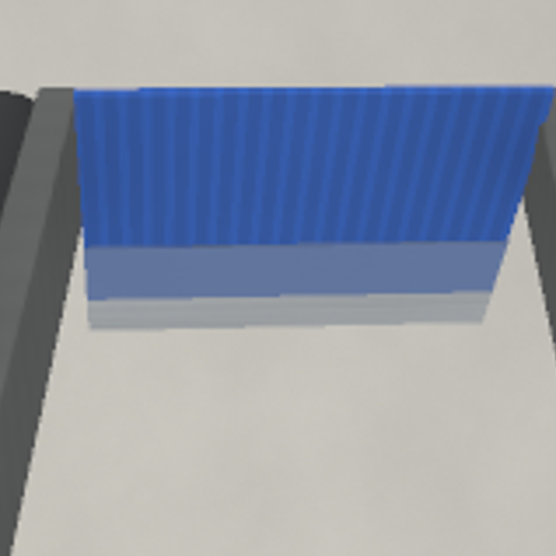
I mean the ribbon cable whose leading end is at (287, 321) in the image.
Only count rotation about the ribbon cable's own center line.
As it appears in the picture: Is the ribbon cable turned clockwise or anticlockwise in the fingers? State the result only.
anticlockwise
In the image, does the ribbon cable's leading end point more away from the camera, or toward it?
away
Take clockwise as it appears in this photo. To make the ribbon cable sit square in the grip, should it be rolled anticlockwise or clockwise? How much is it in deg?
4 degrees clockwise
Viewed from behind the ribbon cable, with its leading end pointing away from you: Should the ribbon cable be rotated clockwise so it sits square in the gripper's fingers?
yes
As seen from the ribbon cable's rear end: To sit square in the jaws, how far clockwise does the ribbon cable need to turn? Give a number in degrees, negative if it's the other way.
4
